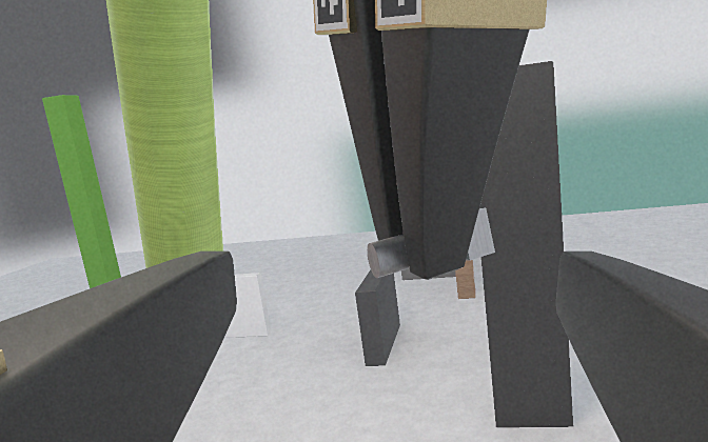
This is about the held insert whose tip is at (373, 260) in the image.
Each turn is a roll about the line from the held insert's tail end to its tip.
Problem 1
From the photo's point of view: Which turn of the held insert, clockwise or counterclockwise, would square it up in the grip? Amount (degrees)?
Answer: 19° clockwise
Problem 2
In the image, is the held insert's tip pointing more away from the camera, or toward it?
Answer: Toward
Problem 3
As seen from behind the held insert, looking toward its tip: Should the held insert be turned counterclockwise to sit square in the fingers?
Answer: Yes
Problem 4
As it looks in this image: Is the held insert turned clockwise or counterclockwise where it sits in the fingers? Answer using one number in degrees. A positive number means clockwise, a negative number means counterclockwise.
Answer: -19
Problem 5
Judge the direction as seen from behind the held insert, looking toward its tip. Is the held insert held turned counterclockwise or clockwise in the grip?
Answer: Clockwise
